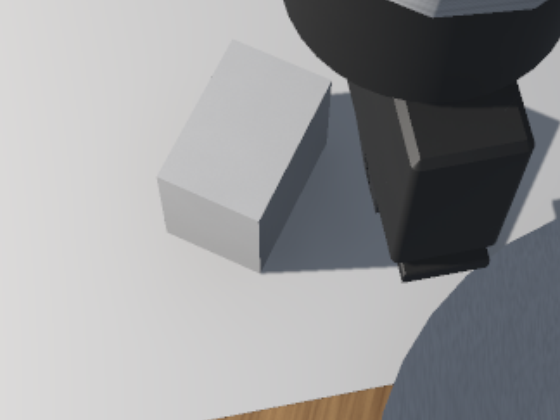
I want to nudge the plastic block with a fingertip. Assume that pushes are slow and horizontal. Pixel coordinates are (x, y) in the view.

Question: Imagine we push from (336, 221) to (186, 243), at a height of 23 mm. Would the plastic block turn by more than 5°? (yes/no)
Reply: yes
